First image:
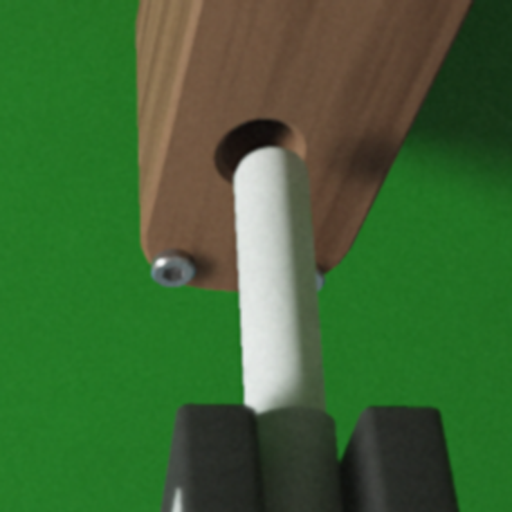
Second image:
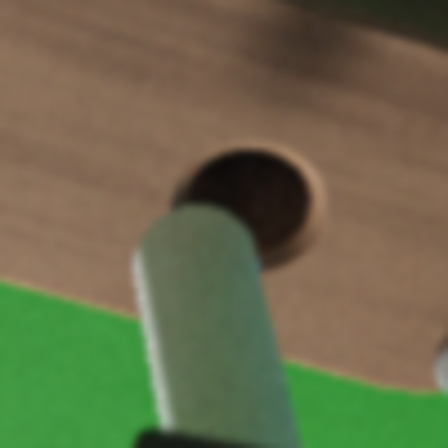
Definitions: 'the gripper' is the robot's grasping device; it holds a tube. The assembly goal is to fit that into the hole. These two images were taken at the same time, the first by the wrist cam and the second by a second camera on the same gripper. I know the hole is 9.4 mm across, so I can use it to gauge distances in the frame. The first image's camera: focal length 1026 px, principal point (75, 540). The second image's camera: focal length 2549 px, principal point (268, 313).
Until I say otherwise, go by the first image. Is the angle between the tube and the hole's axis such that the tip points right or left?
right
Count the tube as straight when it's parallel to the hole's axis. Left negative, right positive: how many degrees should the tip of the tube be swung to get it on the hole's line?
-2°
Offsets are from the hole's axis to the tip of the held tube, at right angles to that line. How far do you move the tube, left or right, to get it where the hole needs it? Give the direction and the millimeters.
1.1 mm left
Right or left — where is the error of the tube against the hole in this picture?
Right
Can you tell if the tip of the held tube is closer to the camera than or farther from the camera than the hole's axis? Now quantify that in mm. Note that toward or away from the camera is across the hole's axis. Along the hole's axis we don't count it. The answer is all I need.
closer, 4.1 mm
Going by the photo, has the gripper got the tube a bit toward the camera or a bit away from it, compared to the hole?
A bit toward the camera, 4.1 mm.
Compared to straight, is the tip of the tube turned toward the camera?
Yes
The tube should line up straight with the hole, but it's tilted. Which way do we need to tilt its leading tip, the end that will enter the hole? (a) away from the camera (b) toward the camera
a
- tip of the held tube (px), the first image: (270, 169)
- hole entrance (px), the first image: (259, 154)
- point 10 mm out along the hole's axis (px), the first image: (265, 215)
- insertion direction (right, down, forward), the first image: [0.01, -0.89, 0.45]
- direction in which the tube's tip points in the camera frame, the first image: [0.01, -0.94, 0.33]
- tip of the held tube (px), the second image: (192, 250)
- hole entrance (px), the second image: (249, 209)
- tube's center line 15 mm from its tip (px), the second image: (220, 383)
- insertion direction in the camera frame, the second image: [-0.03, -0.58, 0.82]
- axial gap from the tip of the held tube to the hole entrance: 7.1 mm
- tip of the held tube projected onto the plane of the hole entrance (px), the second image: (192, 196)
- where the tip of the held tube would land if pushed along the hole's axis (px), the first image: (266, 127)
